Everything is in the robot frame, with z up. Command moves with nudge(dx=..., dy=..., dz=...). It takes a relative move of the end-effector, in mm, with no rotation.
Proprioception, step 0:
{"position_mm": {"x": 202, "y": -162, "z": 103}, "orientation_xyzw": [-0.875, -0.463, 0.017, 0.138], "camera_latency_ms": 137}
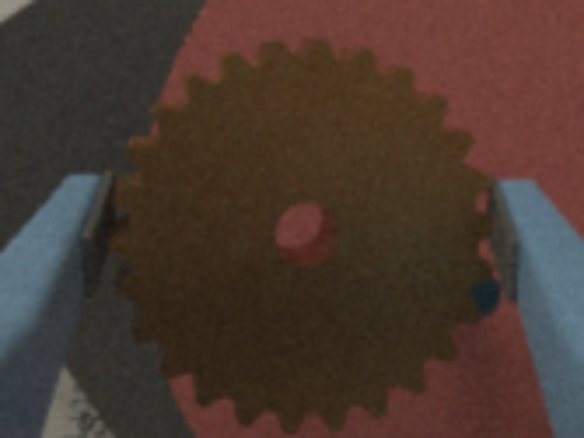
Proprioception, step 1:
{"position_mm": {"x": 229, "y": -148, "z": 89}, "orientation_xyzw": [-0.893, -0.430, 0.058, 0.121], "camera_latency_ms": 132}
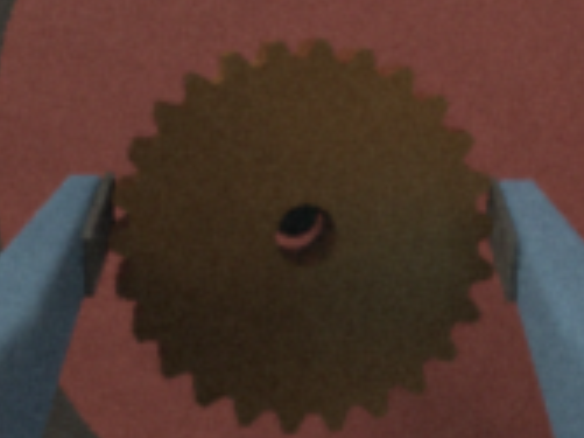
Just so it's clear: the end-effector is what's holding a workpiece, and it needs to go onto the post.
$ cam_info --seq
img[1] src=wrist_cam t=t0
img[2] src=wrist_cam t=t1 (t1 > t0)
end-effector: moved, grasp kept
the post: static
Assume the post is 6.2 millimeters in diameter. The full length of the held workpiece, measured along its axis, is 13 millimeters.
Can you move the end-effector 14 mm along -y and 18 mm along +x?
nudge(dx=18, dy=-14, dz=0)
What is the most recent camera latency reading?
132 ms
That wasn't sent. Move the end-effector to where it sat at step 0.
nudge(dx=-27, dy=-14, dz=14)
